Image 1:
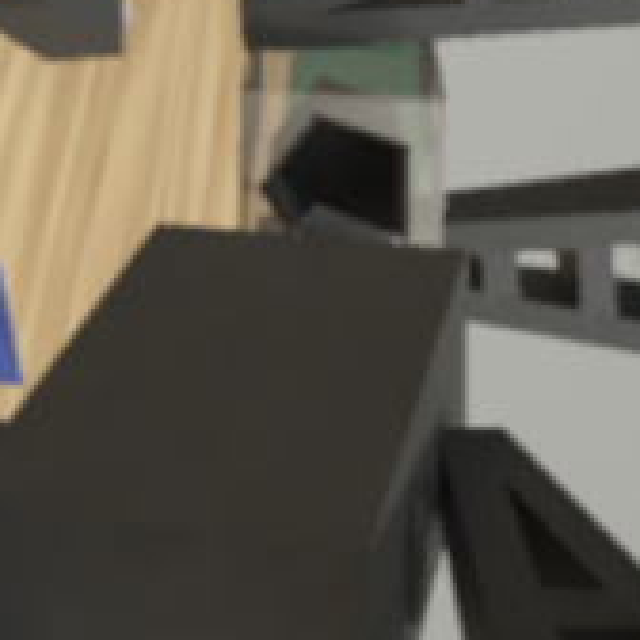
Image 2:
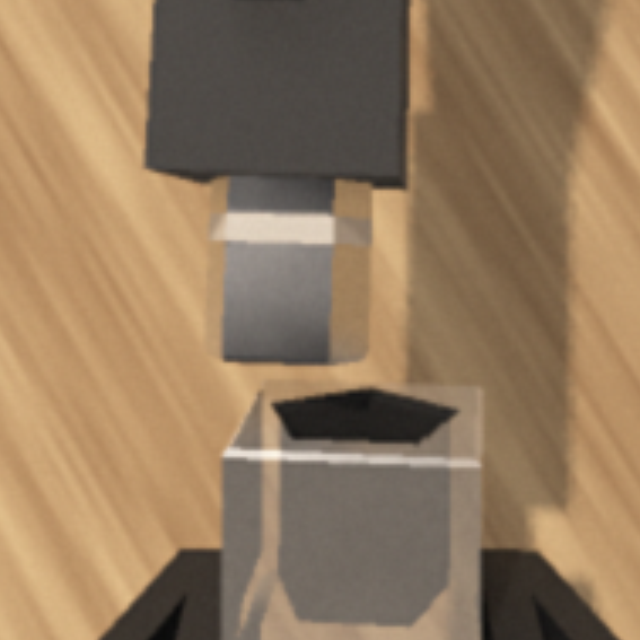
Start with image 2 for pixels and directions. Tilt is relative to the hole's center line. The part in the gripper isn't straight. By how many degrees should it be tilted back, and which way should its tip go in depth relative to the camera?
11°, tip away from the camera
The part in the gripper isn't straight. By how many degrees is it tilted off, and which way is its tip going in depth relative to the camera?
11°, tip toward the camera
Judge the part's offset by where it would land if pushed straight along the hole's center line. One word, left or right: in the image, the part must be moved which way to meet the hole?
right
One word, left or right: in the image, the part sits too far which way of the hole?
left
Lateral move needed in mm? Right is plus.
5.6 mm
